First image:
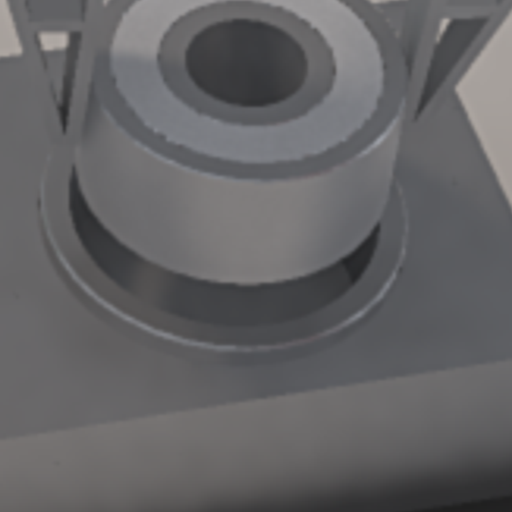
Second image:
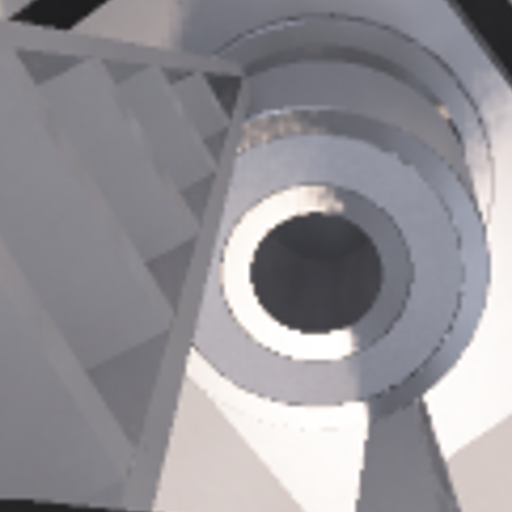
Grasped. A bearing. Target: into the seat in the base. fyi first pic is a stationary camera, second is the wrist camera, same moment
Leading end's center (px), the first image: [231, 165]
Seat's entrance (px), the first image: [223, 205]
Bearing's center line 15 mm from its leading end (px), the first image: [242, 88]
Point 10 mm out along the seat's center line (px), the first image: [233, 157]
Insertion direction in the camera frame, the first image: [0.01, 0.67, 0.74]
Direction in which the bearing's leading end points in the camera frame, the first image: [0.04, 0.69, 0.73]
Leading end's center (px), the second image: [322, 207]
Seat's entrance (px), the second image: [324, 185]
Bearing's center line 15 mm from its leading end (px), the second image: [318, 255]
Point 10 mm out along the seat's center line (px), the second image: [321, 211]
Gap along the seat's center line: 8.5 mm
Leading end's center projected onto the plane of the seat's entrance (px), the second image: [324, 185]
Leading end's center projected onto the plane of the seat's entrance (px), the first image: [223, 206]
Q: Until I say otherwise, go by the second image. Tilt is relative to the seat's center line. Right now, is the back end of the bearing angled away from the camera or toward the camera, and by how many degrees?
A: Away from the camera, 2 degrees
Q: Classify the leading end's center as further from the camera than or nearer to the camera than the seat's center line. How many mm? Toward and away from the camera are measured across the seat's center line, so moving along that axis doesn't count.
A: 0.0 mm
